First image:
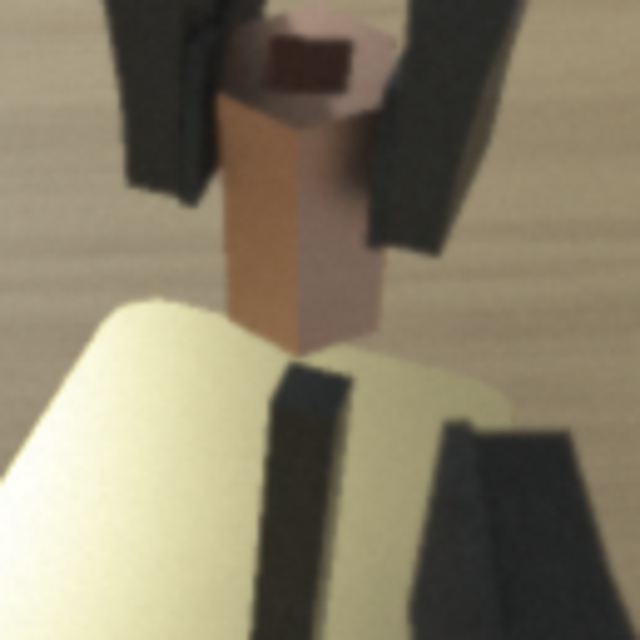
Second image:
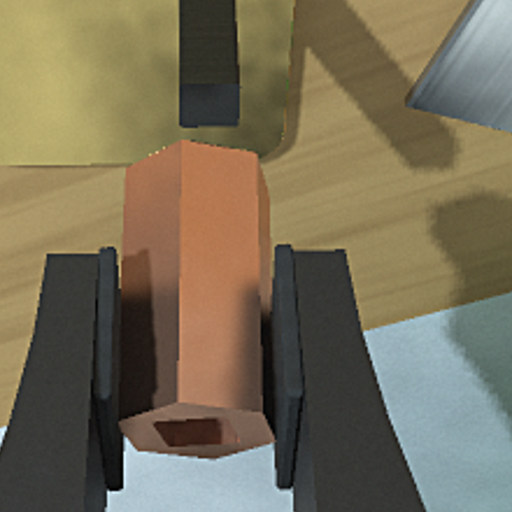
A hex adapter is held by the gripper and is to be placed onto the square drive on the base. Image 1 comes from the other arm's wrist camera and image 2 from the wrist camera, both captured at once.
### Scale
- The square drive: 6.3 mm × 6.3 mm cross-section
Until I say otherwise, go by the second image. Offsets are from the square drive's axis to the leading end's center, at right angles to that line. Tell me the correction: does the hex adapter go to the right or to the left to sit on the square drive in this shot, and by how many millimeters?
To the right, 1.3 millimeters
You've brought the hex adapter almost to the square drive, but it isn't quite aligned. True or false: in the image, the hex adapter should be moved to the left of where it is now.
False
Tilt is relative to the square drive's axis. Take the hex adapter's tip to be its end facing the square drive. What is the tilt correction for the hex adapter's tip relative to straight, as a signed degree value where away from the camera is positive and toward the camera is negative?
+10°
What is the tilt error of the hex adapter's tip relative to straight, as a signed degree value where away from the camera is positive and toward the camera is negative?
-10°
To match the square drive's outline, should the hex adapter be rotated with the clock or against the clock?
with
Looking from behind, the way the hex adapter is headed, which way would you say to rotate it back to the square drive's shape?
Clockwise.
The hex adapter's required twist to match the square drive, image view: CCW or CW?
CW
